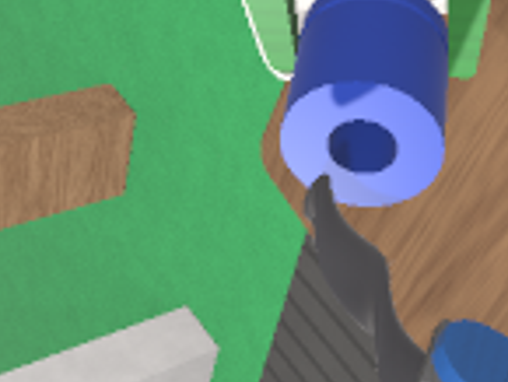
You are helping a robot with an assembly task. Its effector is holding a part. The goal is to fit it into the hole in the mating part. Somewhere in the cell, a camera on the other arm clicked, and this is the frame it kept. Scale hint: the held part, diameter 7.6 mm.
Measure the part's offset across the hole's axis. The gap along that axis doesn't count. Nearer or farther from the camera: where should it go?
nearer

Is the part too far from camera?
Yes

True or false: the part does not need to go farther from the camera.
True

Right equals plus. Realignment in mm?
4.7 mm

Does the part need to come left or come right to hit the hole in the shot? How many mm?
Right, 4.7 mm

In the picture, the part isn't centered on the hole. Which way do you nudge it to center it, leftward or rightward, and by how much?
Rightward, 4.7 mm

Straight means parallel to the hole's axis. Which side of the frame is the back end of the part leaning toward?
Right

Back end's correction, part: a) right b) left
b
